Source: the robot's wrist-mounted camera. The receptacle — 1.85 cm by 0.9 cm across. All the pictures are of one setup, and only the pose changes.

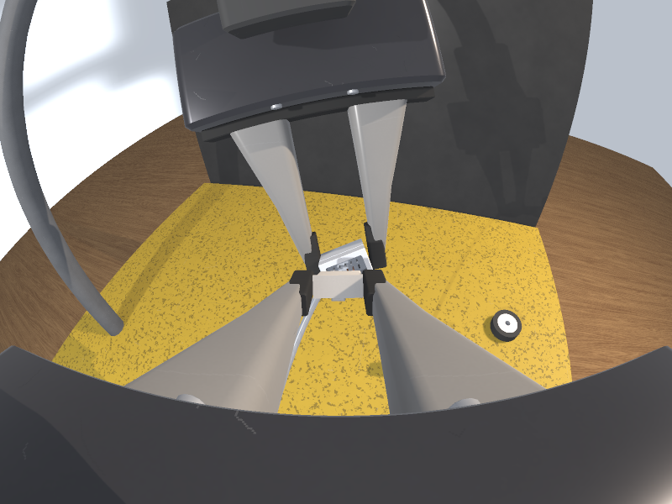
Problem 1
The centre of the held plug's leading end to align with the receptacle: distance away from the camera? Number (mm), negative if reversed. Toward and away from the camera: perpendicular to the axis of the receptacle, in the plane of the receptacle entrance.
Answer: -0.9
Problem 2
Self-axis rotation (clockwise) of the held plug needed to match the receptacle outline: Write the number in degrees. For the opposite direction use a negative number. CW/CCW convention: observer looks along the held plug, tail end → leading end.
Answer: -19.8
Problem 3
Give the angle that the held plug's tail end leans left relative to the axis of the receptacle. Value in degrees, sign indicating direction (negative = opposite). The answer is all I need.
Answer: +3.3
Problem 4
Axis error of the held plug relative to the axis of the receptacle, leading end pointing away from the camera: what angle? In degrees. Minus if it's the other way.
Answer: +10.2
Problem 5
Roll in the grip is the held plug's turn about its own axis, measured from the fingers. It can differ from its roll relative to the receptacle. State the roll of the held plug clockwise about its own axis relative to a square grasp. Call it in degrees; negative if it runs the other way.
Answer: -1.0
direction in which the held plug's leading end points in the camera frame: [0.08, -0.06, 0.99]

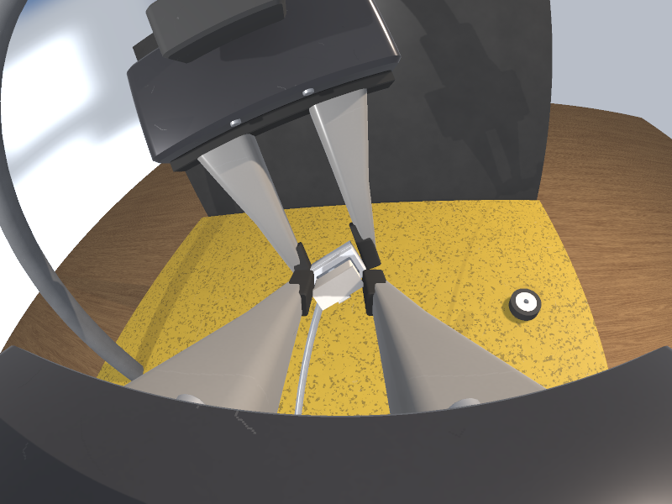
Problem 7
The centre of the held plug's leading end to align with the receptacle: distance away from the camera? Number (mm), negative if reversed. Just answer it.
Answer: 0.0
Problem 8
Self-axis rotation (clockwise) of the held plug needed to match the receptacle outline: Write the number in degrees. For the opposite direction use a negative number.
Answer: 0.0
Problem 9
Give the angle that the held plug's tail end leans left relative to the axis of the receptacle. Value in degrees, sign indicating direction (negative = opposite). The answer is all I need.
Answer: -0.1
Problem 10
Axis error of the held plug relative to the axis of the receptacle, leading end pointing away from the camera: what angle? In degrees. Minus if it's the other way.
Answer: 0.0
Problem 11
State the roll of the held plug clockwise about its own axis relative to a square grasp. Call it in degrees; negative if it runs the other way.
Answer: -31.4
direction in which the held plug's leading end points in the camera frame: [0.01, -0.20, 0.98]

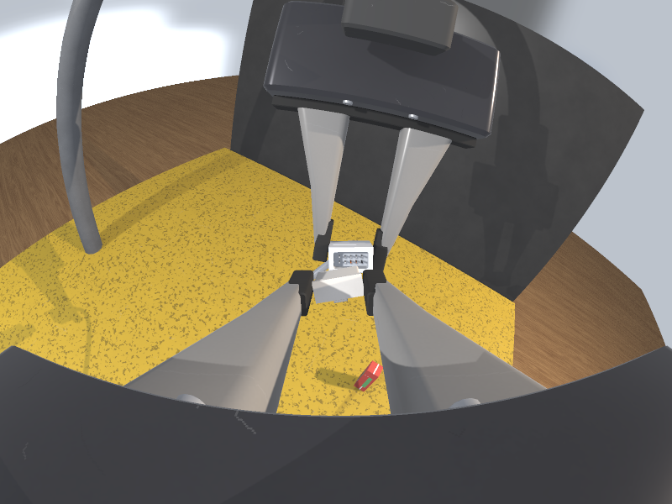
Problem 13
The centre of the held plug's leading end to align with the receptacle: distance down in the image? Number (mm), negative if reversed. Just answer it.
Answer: -2.0
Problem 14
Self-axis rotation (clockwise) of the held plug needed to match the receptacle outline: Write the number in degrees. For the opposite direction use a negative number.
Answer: +9.6
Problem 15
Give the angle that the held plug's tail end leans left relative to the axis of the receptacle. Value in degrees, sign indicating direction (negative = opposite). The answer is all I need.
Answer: 0.0
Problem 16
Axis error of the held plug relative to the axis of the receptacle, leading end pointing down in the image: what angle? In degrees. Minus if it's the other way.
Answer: 0.0
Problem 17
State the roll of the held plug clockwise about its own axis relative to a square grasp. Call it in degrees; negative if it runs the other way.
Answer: -9.6
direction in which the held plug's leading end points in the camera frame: [0.02, -0.18, 0.98]
